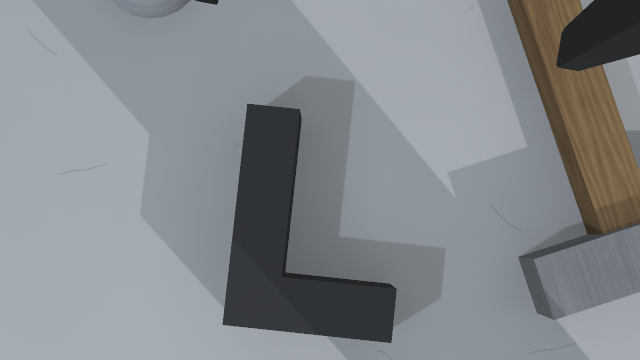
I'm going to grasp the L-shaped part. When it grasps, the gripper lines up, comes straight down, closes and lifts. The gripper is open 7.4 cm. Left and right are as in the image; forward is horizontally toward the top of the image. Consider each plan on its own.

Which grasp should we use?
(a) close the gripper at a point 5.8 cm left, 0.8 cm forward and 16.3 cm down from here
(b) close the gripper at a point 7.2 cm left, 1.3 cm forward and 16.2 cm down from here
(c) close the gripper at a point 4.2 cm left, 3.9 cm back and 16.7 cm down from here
(c)

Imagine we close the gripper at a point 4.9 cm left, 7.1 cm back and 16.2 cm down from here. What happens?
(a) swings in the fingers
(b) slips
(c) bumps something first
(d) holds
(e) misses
c

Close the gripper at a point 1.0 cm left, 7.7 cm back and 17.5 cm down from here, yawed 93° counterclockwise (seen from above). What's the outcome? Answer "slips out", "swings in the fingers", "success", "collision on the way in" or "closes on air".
success

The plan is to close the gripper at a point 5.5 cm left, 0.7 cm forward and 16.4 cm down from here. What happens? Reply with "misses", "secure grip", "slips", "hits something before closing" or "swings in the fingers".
slips

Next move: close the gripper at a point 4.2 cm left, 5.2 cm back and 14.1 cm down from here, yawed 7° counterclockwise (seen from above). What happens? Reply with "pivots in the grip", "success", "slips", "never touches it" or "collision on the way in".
never touches it
